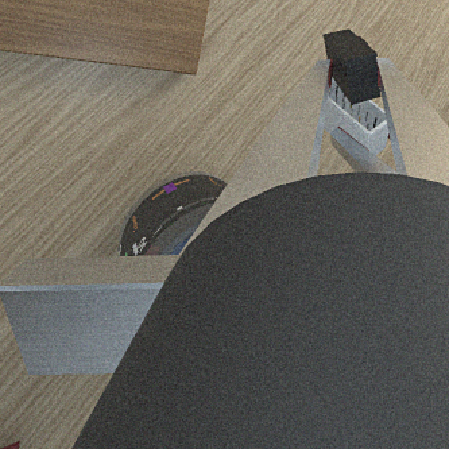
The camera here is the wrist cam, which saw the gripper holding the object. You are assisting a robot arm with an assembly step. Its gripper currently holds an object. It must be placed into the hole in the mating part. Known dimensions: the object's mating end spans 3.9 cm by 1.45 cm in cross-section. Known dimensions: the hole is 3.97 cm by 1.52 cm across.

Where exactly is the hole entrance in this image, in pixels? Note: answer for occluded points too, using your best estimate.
[352, 101]
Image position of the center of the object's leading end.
[352, 84]
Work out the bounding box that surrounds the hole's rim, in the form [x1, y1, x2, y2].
[317, 76, 389, 131]
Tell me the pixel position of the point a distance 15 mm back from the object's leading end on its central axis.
[349, 57]
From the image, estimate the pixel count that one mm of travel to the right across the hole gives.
1.9
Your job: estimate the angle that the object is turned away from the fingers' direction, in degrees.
84.3
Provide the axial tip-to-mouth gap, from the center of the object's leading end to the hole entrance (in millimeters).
14.2
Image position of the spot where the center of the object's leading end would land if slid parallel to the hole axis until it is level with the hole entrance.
[349, 104]
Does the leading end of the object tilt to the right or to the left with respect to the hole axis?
Right
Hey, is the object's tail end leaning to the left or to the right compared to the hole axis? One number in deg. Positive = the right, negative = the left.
-14.7
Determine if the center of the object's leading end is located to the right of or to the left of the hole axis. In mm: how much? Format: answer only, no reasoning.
1.1 mm left
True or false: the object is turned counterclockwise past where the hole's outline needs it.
False
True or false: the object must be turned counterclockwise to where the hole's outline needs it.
True
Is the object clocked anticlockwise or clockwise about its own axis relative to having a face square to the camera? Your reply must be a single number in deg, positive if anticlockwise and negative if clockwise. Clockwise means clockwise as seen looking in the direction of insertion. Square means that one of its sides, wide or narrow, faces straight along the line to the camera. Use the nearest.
15.0
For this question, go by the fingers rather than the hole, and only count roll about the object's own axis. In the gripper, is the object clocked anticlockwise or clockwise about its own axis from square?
Anticlockwise
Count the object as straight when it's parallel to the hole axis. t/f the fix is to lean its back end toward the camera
true
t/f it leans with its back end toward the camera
false
